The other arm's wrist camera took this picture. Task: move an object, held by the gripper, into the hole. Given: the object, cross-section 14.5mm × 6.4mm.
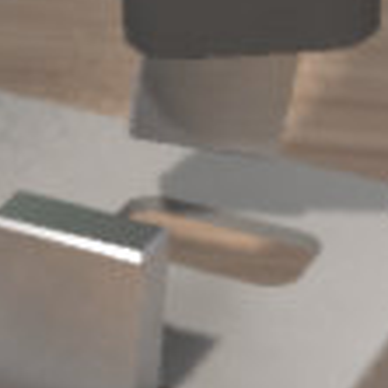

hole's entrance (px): (210, 240)
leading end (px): (201, 138)
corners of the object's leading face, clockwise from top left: (130, 117), (269, 139), (273, 160), (131, 138)
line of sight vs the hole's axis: 62°
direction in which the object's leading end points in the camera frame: [-0.16, 0.86, 0.48]

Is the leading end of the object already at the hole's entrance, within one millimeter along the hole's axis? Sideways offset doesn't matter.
no
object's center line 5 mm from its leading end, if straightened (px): (205, 91)
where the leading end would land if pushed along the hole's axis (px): (193, 231)

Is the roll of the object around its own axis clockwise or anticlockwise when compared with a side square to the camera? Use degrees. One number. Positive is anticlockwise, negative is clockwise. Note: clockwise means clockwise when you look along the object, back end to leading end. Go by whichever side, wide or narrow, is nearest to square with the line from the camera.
6

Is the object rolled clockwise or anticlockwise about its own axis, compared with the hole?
anticlockwise

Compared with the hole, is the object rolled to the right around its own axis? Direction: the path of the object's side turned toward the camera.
yes

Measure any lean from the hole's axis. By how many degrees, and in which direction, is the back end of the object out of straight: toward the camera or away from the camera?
5°, away from the camera

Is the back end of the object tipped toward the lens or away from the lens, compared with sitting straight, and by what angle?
Away from the lens, 5°

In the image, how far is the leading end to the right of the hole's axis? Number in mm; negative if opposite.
-2

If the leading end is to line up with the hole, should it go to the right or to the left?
right

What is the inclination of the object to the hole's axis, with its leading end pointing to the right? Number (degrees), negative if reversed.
-7
